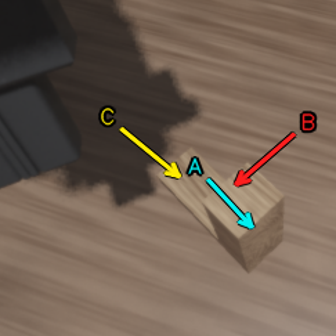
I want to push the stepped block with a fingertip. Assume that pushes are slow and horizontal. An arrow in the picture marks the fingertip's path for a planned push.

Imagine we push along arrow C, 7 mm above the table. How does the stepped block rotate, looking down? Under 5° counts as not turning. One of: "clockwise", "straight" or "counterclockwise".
straight
